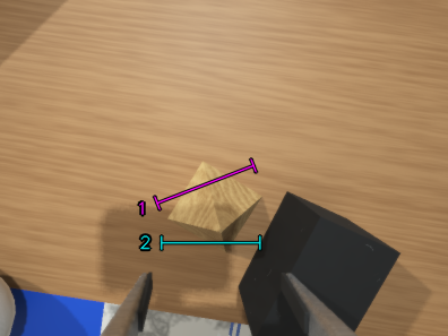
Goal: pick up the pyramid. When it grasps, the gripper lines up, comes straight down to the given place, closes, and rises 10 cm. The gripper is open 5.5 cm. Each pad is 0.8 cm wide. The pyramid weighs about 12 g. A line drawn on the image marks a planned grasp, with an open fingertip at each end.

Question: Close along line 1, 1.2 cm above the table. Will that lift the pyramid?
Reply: No.
